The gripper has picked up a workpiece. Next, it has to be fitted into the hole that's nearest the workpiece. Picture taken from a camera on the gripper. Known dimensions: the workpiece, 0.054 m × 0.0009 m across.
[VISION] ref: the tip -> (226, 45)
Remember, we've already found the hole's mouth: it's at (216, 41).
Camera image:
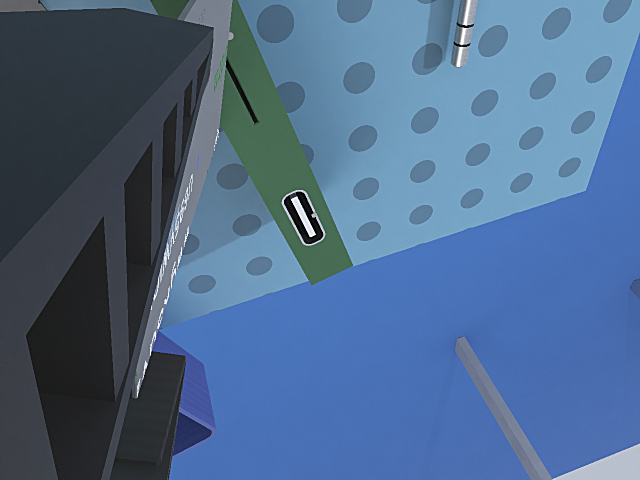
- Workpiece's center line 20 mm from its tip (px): (213, 78)
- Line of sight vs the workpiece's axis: 23°
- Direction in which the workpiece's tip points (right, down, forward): [0.01, -0.65, 0.76]
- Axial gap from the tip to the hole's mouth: 1.5 mm
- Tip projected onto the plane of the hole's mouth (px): (224, 43)
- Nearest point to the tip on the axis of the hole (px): (217, 44)
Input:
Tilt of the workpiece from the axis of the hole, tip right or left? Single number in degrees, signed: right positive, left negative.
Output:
+17
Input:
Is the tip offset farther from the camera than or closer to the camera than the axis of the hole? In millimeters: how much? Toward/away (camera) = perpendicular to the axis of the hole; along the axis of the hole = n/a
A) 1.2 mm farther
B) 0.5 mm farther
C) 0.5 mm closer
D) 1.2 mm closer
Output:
A
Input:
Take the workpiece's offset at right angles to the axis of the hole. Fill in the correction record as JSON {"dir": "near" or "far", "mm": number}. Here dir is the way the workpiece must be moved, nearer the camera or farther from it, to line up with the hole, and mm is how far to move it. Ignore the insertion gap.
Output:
{"dir": "near", "mm": 1.2}
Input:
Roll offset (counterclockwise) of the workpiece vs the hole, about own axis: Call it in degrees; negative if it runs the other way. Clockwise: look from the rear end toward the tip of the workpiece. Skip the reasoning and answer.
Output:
-31
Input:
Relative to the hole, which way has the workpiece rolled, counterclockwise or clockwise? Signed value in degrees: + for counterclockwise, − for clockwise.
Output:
-31
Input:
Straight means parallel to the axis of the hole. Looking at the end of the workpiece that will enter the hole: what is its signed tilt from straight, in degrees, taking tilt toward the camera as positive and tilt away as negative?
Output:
-10°
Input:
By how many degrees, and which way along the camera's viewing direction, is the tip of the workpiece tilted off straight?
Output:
10° away from the camera
